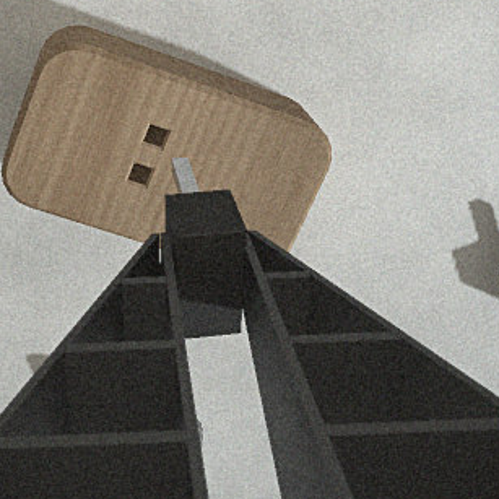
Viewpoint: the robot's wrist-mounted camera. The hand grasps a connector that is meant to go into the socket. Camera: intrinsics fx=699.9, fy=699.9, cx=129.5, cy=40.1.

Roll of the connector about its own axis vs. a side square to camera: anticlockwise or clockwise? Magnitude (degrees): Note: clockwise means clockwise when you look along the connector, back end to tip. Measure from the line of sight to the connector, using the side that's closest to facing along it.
clockwise, 15°
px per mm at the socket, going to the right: 3.7
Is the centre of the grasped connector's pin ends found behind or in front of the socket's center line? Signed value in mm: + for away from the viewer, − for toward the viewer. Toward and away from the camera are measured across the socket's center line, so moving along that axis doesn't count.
-4
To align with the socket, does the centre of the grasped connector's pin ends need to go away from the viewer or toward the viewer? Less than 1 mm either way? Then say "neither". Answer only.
away
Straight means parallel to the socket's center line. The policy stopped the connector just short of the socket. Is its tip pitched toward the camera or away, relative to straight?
Its tip is pitched toward the camera.
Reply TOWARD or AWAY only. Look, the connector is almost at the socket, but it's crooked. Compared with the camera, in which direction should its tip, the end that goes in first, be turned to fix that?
AWAY
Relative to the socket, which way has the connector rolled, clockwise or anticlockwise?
anticlockwise
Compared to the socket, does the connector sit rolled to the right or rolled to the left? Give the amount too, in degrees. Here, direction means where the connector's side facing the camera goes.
left, 23°
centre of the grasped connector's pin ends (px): [179, 186]
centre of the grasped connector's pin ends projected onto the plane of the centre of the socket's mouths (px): [166, 136]
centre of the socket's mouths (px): [147, 156]
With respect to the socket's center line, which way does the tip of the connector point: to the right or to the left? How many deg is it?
left, 2°
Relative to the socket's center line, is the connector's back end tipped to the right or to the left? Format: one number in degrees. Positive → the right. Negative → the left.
2
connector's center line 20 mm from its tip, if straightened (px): [191, 231]
